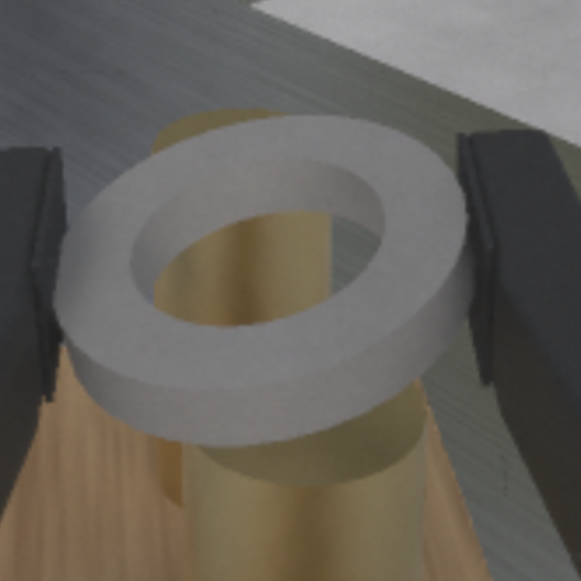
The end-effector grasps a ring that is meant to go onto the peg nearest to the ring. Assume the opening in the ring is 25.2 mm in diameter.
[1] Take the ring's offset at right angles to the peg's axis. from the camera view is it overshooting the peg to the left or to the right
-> to the left
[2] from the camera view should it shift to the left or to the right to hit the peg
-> to the right
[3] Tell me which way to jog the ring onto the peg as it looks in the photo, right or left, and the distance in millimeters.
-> Right, 3 millimeters
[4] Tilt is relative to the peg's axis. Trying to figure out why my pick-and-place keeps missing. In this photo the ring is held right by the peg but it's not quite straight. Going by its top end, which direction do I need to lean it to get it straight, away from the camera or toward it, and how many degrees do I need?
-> Away from the camera, 9°
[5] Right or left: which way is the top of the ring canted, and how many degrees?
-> Left, 11 degrees
